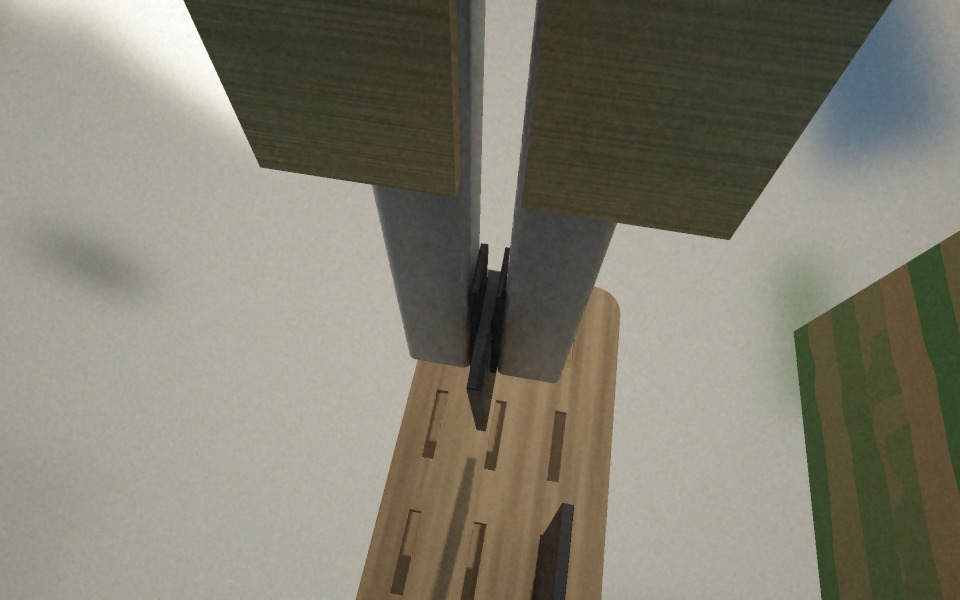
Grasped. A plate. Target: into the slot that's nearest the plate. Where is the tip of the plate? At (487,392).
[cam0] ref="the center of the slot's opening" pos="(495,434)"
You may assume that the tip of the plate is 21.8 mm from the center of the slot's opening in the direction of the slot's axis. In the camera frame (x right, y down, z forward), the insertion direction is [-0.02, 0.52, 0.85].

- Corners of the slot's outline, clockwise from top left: (495,400), (506,402), (495,470), (483,468)
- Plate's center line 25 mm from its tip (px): (487,376)
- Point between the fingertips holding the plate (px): (487,349)
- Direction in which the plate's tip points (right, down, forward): [0.02, 0.30, 0.95]
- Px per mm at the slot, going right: 3.3
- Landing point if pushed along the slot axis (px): (485,420)
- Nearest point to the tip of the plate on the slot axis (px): (499,408)
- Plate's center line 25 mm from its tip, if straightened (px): (491,352)

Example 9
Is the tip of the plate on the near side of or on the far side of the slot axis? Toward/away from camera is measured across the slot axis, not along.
Far side

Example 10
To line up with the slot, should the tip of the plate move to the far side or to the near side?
Near side

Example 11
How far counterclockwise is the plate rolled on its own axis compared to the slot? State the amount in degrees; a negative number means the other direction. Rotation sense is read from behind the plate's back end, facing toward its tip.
0

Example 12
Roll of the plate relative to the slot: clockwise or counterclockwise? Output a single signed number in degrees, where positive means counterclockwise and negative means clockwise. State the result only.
0

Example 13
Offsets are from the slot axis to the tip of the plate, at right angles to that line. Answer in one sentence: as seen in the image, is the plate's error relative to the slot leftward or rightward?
Its error is leftward.

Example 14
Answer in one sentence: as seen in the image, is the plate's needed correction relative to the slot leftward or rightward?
Its needed correction is rightward.

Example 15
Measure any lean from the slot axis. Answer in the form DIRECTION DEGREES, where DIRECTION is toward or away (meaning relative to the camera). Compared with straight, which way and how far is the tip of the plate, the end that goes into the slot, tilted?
away 14

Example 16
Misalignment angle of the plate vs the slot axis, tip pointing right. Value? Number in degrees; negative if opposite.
+1
